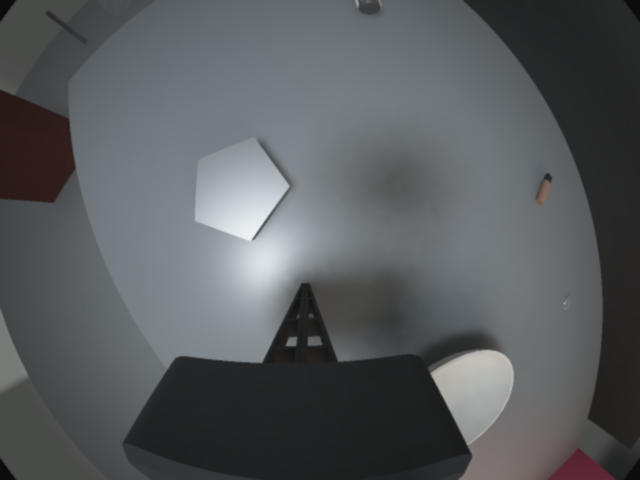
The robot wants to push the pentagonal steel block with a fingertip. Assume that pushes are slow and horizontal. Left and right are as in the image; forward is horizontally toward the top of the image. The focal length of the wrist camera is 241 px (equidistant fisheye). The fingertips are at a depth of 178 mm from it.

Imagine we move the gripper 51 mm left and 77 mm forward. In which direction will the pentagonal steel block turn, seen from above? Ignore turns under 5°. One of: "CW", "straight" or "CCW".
straight

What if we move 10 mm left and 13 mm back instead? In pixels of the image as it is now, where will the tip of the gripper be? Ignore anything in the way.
(293, 306)

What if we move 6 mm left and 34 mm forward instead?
(298, 244)
